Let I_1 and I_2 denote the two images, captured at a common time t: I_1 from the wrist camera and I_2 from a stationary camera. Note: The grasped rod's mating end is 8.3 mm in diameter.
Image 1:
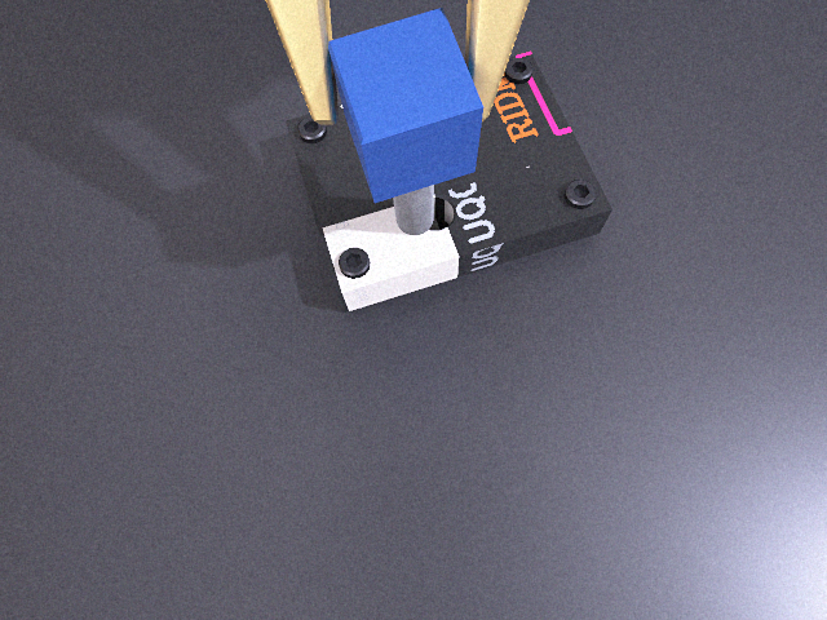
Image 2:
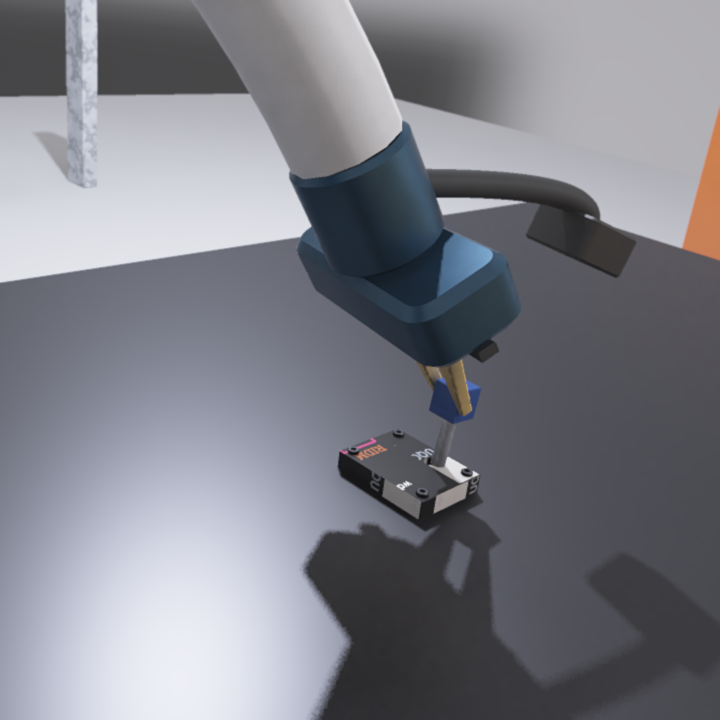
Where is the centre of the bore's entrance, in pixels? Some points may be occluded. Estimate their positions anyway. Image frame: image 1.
(434, 212)
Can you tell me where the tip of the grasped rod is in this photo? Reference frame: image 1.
(414, 218)
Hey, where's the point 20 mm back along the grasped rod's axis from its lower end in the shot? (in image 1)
(411, 174)
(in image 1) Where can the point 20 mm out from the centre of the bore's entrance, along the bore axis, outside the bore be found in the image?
(434, 159)
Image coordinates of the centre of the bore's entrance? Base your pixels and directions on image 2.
(431, 461)
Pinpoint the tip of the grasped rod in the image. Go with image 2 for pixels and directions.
(437, 463)
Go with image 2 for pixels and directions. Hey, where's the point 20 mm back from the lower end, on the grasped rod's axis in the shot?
(446, 432)
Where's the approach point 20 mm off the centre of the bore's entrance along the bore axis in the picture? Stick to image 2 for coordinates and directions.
(436, 429)
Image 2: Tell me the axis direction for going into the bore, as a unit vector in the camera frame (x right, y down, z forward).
[-0.11, 0.91, 0.40]
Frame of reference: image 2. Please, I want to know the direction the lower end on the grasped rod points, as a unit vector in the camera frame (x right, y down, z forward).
[-0.20, 0.91, 0.35]
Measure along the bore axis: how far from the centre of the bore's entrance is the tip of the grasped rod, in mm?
1 mm
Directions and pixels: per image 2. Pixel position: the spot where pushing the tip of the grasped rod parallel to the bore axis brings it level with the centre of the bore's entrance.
(437, 464)
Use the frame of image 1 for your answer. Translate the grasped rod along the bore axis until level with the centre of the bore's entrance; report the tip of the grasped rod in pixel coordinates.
(414, 219)
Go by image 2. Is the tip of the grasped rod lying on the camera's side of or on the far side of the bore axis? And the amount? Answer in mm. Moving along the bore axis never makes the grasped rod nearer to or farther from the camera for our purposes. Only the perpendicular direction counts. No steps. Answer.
3 mm to the camera's side
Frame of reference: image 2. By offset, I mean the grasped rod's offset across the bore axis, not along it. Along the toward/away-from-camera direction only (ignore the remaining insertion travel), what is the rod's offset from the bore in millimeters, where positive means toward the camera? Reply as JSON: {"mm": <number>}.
{"mm": 3}
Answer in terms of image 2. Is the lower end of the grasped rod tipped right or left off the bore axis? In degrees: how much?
5° left
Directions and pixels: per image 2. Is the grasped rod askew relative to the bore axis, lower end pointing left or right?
Left
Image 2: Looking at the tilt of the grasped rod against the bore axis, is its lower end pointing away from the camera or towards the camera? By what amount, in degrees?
3° towards
